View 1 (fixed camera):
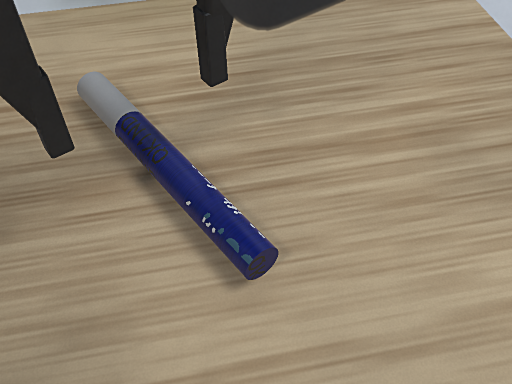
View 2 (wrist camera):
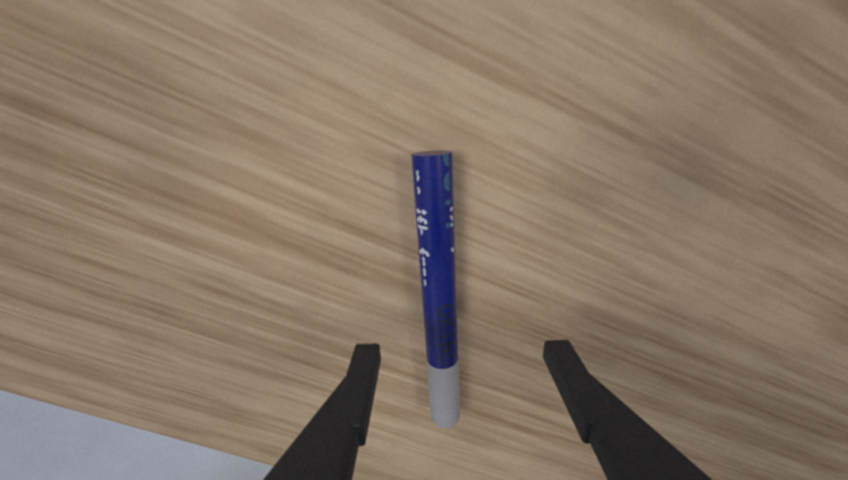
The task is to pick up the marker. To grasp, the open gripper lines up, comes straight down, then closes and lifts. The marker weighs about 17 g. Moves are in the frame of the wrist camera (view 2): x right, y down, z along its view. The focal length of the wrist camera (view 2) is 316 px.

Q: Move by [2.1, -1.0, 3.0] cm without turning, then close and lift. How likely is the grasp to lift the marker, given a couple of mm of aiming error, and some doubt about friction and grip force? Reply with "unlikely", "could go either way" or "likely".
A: unlikely
